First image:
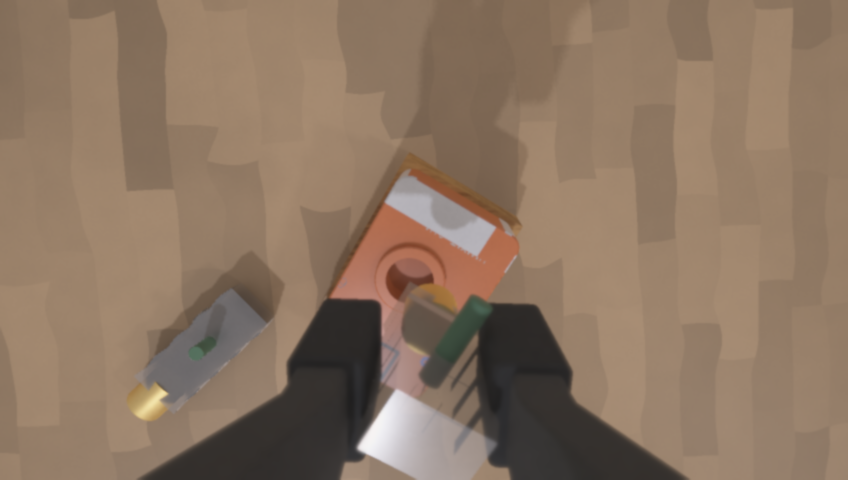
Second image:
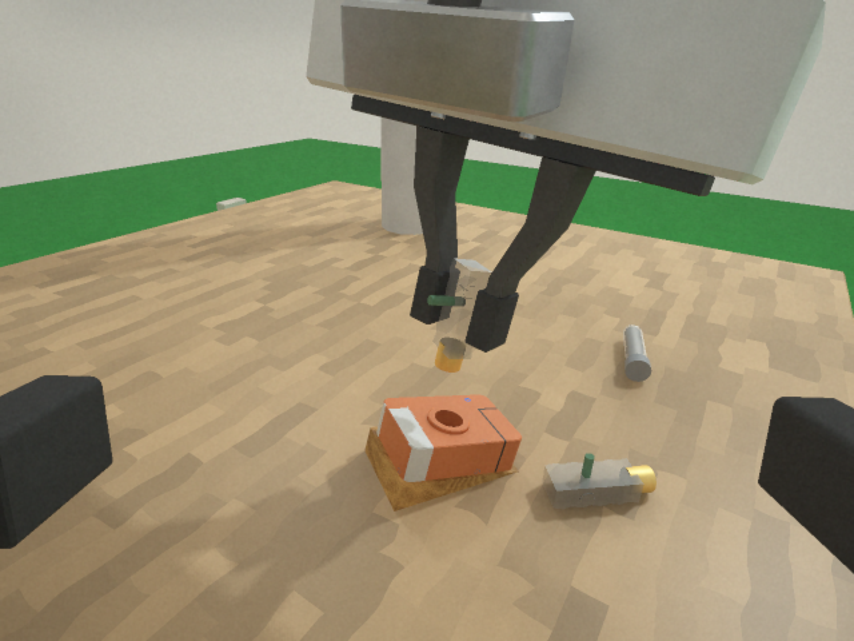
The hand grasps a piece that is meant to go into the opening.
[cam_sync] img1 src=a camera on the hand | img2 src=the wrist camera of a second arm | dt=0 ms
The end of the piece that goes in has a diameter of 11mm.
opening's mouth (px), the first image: (409, 281)
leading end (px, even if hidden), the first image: (430, 307)
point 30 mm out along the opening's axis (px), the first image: (399, 331)
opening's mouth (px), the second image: (449, 418)
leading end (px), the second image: (447, 366)
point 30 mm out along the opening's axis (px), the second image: (466, 356)
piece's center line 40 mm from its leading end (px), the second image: (470, 274)
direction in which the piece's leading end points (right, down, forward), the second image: [-0.21, 0.91, 0.36]
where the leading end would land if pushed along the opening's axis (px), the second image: (434, 413)
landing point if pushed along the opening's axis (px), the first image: (432, 272)
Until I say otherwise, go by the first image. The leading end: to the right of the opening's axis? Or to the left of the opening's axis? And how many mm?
right, 5.6 mm
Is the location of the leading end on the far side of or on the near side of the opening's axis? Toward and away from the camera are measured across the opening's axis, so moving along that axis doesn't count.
near side
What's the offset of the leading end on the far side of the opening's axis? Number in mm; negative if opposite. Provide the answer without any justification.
-3.2
